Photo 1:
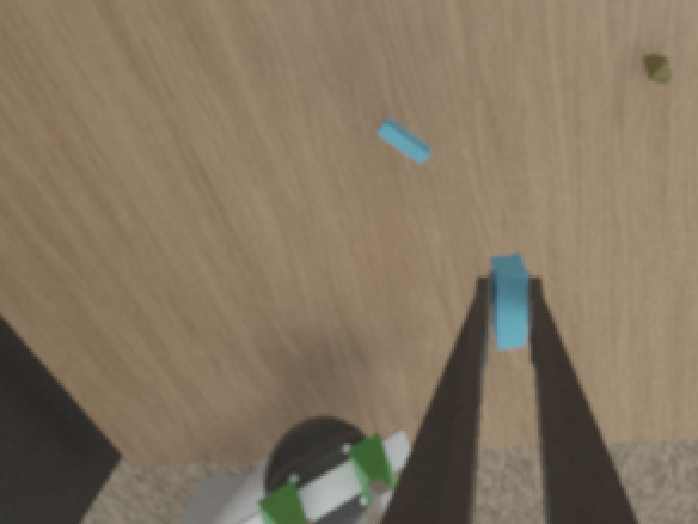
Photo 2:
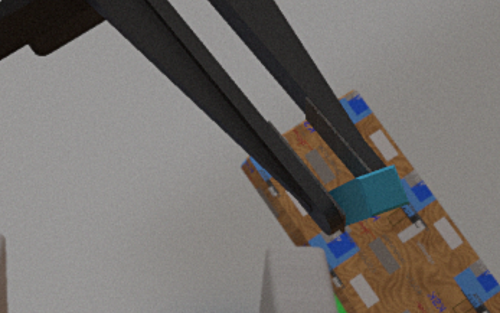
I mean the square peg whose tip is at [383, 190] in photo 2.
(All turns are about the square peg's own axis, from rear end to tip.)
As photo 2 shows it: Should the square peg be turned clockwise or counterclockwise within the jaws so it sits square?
counterclockwise
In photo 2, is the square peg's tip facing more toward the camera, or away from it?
toward
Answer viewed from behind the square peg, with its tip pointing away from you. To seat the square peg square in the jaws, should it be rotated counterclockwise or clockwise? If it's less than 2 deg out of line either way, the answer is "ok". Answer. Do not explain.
clockwise
